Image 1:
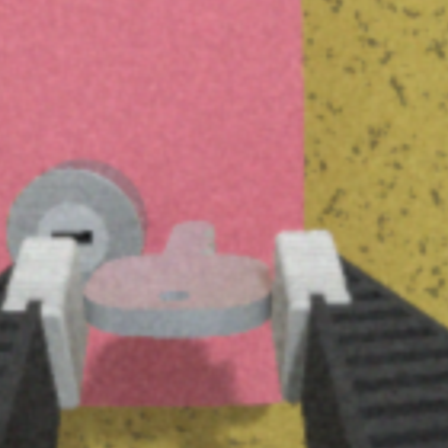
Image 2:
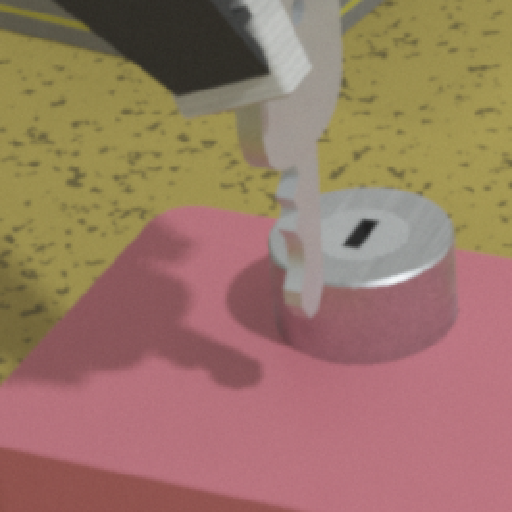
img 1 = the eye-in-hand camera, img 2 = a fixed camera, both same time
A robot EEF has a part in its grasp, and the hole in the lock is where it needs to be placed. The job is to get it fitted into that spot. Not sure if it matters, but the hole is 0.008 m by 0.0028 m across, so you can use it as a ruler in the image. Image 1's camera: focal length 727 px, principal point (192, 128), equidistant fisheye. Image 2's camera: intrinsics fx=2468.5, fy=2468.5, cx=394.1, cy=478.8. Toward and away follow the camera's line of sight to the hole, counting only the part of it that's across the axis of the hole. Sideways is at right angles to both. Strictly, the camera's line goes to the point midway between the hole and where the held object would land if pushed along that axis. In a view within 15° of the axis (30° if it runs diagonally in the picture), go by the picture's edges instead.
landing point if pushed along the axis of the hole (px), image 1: (197, 225)
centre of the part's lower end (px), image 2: (305, 312)
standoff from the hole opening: 2.1 mm
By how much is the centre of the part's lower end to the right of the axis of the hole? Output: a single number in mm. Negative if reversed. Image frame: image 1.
20.9
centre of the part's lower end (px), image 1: (197, 227)
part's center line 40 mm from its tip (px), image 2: (287, 38)
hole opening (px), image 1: (72, 238)
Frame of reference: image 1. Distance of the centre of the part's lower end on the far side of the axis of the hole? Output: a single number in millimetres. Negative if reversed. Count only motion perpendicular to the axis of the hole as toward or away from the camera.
-11.8
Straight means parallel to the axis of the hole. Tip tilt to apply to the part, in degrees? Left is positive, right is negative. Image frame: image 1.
+3°
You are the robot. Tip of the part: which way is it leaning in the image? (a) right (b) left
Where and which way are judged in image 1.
a
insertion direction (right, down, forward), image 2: [0.06, 0.80, 0.60]
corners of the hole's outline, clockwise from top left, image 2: (362, 218), (380, 221), (358, 249), (340, 246)
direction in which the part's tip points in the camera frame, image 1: [0.07, -0.10, 0.99]
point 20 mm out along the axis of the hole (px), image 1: (50, 268)
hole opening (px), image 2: (360, 233)
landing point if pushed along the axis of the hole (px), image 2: (306, 325)
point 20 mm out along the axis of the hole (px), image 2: (351, 109)
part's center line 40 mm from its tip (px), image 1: (178, 298)
